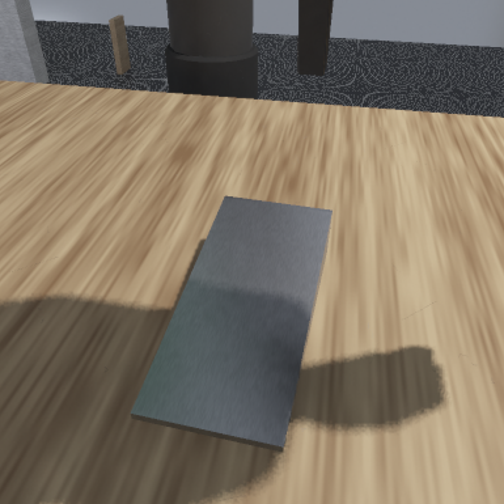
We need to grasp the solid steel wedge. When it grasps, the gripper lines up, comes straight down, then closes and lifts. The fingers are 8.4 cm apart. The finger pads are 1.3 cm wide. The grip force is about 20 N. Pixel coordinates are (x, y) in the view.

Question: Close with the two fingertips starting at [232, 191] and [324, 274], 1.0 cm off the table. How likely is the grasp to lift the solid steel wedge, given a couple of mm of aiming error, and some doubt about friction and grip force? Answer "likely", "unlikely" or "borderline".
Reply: unlikely
